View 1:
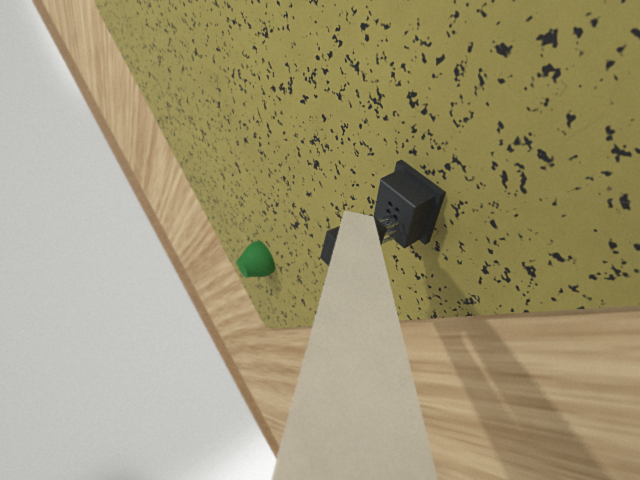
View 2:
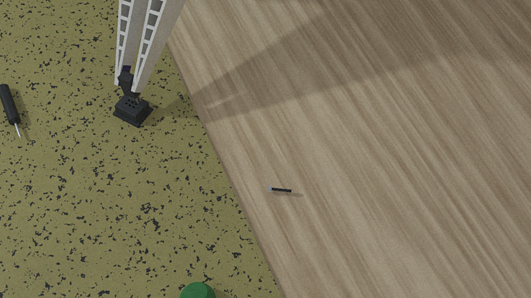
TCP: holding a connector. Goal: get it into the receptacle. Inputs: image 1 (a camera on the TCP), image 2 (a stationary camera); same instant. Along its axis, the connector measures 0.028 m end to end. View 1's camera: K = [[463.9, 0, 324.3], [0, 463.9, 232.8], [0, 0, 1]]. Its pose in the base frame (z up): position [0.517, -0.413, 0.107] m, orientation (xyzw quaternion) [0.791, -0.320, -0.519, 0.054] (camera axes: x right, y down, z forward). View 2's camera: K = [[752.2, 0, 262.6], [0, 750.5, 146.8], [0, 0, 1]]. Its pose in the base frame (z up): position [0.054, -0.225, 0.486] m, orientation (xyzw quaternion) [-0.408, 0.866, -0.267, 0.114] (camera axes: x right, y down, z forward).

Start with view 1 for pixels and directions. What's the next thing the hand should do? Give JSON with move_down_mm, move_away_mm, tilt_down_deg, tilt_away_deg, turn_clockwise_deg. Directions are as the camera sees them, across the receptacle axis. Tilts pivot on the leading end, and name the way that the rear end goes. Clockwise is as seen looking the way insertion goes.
{"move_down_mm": -3.7, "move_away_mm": -0.5, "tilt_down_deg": 5, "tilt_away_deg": 8, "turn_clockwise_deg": 0}
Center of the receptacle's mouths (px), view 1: (391, 214)
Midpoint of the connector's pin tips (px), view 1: (392, 226)
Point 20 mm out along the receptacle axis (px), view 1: (348, 239)
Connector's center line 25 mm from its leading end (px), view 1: (338, 249)
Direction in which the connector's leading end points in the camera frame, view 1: [0.77, -0.29, 0.57]
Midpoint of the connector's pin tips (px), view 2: (135, 100)
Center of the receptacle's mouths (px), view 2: (131, 103)
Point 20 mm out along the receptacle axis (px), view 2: (128, 87)
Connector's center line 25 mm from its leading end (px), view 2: (127, 79)
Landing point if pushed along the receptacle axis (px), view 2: (136, 102)
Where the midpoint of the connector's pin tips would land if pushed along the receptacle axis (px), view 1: (396, 224)
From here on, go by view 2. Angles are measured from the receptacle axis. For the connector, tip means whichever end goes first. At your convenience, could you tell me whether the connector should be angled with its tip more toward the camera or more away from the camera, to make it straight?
Away
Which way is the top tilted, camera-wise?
Away from the camera.
